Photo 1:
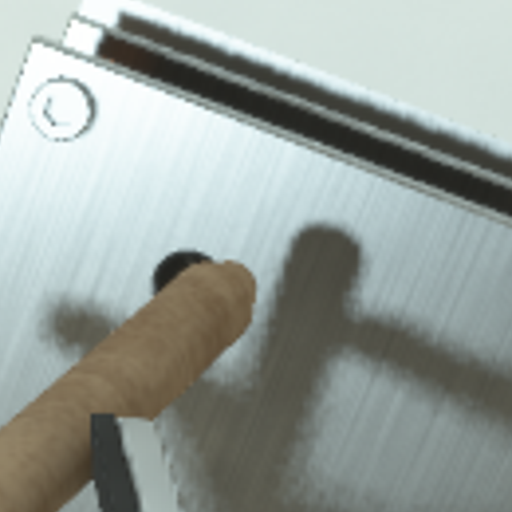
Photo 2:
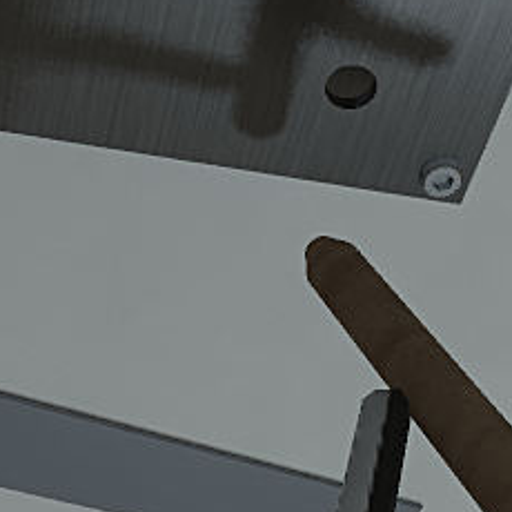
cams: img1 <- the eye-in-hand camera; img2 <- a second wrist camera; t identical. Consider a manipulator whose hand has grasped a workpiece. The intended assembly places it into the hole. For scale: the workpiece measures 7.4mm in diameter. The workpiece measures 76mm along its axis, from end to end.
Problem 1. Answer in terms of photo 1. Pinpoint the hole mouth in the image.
(188, 286)

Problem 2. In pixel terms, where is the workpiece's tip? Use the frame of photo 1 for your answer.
(234, 283)

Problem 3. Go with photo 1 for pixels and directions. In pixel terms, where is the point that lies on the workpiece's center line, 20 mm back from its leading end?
(133, 374)

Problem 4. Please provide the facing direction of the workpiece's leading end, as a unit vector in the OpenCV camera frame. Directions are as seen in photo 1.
[0.54, -0.33, 0.77]

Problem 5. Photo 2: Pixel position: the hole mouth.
(351, 87)

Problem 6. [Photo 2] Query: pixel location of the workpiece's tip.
(320, 250)

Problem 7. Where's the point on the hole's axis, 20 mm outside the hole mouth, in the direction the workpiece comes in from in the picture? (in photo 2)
(368, 169)

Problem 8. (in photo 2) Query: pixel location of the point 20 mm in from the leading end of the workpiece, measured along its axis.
(383, 328)

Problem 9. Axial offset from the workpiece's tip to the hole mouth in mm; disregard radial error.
26.8 mm

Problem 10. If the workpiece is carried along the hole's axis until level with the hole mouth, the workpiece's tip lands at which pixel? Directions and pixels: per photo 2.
(303, 132)

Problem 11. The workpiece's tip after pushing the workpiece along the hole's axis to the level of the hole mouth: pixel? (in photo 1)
(265, 221)

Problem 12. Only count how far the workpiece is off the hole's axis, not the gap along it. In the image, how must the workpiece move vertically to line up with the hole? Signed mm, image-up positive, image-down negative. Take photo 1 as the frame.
-7.1 mm

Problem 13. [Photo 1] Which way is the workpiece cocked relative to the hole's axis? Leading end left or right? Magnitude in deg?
17° right

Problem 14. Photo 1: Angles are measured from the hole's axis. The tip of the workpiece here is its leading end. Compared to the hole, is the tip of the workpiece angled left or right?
Right.

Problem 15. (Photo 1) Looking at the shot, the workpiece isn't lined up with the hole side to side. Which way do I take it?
Left

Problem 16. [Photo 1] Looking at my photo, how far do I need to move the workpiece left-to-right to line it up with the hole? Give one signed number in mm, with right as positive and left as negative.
-7.4 mm

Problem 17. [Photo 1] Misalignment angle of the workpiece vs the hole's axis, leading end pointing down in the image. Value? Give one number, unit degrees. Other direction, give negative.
-10

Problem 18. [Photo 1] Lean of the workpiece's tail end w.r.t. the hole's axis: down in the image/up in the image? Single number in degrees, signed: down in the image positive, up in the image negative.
10
